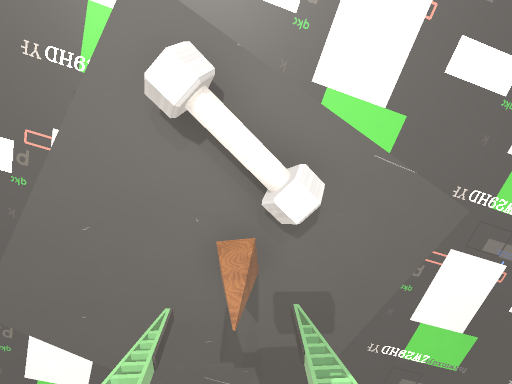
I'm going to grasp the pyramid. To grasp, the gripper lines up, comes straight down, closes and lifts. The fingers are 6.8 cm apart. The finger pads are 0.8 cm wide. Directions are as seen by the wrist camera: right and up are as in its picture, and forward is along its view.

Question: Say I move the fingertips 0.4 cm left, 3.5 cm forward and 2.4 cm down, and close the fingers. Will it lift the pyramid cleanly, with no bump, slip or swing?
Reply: Yes.

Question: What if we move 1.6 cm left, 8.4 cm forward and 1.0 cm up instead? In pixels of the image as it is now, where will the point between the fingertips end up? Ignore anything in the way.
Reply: (222, 259)

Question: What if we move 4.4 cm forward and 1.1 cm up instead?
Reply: (237, 270)
